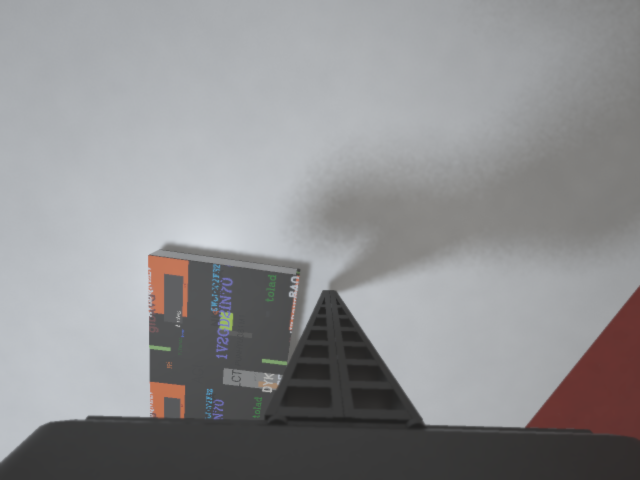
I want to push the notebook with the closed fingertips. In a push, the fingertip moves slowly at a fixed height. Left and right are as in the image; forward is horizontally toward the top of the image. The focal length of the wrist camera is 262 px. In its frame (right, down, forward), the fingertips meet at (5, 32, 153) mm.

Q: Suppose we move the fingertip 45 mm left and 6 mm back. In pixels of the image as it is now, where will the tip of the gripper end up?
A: (253, 304)

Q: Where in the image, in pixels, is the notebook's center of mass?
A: (221, 357)

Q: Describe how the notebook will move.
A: It slides, and turns counterclockwise by about 15° (seen from above).
